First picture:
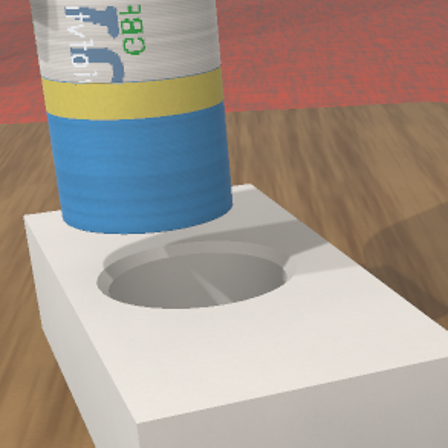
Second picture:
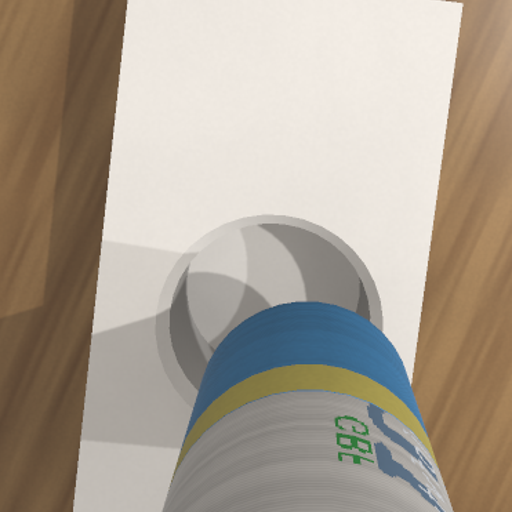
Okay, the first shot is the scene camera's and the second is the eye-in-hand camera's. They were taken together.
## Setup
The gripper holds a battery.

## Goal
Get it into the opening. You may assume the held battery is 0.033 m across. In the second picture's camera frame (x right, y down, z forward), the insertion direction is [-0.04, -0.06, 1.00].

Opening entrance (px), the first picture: [197, 272]
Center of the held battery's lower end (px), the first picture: [149, 211]
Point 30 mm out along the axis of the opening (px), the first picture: [182, 121]
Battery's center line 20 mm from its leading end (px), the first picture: [136, 108]
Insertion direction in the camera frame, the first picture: [0.02, 0.91, 0.42]
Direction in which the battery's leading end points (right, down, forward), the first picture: [0.03, 0.92, 0.40]
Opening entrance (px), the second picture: [269, 326]
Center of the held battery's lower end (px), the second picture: [305, 403]
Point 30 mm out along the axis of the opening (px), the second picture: [261, 418]
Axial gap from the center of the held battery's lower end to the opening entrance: 12 mm
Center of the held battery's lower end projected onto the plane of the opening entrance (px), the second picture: [304, 369]
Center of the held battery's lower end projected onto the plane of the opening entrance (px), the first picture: [155, 267]

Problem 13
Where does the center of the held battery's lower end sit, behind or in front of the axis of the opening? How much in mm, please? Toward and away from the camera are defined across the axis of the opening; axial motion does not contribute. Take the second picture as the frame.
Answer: 7 mm behind

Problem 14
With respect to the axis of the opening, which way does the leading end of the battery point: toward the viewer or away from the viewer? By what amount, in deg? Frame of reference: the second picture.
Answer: 1° toward

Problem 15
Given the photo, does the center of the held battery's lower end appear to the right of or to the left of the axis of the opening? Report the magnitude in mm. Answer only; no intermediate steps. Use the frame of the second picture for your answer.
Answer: 6 mm right

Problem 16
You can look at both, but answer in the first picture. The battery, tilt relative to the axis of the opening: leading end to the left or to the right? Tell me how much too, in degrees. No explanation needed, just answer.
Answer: 0°

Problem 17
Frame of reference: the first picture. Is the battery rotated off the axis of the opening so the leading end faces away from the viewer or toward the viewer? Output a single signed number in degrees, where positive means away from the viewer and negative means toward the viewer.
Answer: -1
